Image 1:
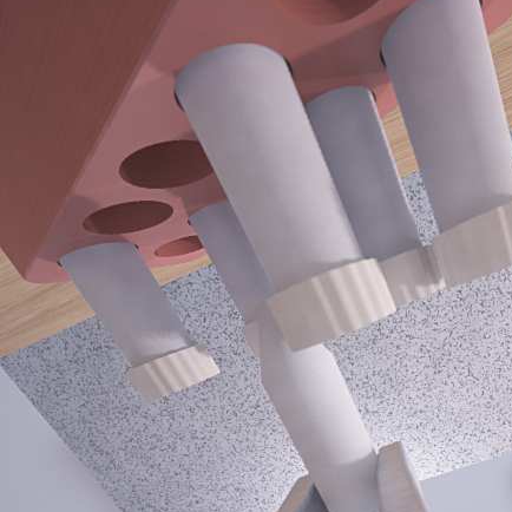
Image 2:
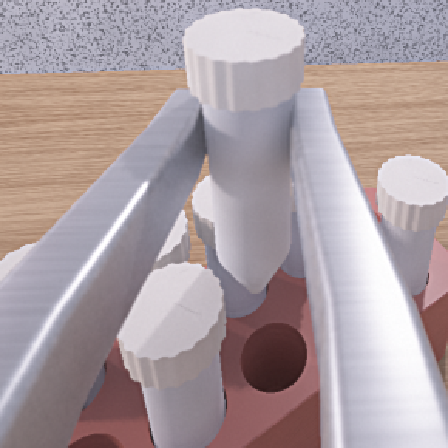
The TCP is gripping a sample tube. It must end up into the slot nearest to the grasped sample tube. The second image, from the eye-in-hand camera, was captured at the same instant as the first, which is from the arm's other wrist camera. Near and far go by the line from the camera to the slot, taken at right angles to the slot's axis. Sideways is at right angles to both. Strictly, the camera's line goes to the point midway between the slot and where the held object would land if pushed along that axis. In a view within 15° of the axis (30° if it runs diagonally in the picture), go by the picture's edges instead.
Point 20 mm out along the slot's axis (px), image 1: (215, 244)
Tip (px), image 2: (256, 285)

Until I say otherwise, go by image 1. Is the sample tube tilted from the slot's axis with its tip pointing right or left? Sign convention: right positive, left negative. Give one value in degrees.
2

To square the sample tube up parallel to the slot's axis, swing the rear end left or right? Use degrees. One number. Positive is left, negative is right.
-2
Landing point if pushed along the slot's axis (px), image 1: (192, 158)
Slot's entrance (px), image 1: (173, 166)
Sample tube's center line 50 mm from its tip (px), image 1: (334, 443)
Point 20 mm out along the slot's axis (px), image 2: (273, 321)
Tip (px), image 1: (266, 302)

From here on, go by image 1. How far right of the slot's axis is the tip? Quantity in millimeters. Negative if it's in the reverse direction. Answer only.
5

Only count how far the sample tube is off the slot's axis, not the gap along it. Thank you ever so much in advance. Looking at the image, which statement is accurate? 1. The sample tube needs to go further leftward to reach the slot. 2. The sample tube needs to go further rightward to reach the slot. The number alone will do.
1
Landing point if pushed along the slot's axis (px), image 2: (259, 355)
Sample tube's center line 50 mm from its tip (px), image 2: (251, 176)
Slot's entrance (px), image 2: (274, 355)

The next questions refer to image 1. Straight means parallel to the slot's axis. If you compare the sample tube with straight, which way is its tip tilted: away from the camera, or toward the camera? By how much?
Away from the camera, 2 degrees

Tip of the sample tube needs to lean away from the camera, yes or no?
No

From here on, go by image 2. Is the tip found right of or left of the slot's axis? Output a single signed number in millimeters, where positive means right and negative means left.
-6
